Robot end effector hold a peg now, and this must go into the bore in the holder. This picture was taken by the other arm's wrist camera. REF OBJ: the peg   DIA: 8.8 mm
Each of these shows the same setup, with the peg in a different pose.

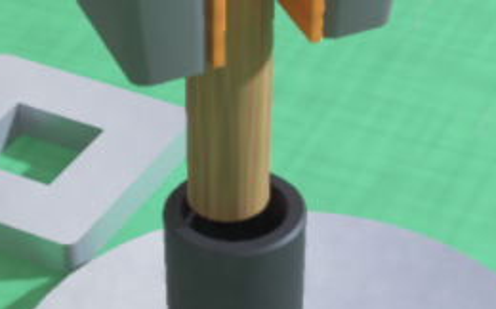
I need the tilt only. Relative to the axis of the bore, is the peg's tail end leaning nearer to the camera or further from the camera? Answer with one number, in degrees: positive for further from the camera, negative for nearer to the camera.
-1
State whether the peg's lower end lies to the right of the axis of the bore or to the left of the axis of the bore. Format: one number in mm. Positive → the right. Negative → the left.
-0.7
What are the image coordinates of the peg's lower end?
[227, 194]
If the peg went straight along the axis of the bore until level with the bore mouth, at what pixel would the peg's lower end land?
[227, 196]

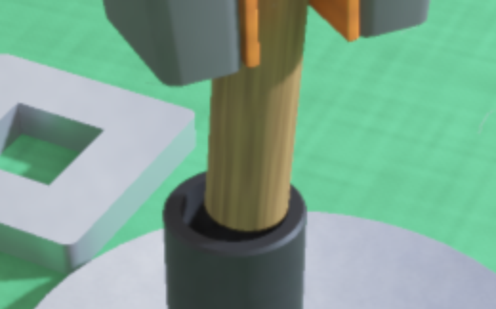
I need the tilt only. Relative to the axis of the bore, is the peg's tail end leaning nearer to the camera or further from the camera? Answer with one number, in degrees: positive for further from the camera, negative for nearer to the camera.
-3
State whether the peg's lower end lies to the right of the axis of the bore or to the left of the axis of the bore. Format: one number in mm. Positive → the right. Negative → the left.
1.3
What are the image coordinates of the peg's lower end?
[246, 203]
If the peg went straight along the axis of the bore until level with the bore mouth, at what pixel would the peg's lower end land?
[246, 212]

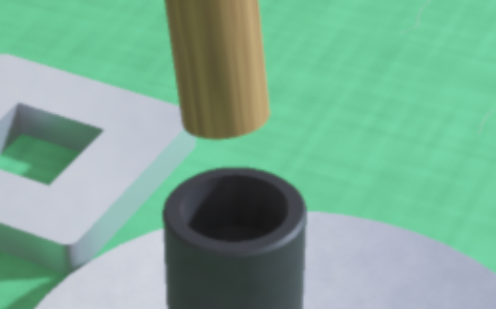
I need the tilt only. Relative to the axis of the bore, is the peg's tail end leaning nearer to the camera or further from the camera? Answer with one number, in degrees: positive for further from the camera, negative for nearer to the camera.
7
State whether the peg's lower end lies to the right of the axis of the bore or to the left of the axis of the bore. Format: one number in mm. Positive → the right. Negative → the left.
-0.9
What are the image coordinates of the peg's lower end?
[225, 117]
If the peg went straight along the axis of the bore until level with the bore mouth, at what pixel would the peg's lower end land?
[226, 224]

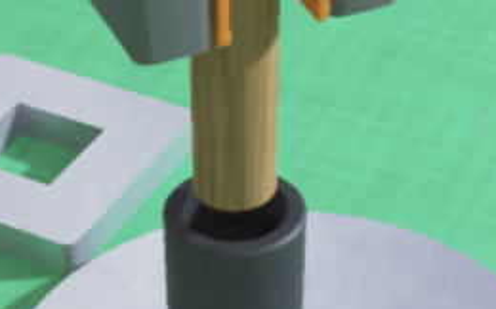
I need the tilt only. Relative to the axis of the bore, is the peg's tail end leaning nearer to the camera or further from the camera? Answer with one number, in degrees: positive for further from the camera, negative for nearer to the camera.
0
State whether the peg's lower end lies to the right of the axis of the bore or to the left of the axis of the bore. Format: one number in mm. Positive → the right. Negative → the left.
0.0
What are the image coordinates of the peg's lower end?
[234, 184]
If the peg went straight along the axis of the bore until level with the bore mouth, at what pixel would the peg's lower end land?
[234, 207]

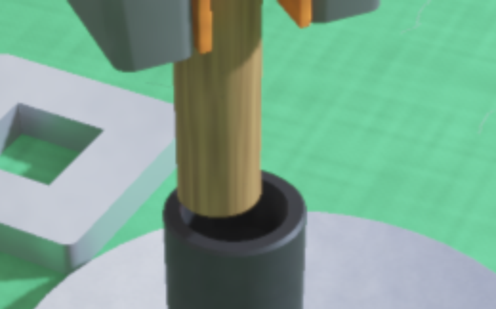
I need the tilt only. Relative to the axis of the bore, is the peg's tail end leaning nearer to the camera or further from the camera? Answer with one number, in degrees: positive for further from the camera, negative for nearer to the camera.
0
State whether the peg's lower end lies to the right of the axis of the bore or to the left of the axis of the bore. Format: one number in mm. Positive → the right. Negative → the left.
-1.7
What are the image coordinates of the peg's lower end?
[218, 190]
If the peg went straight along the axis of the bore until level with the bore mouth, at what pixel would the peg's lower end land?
[218, 212]
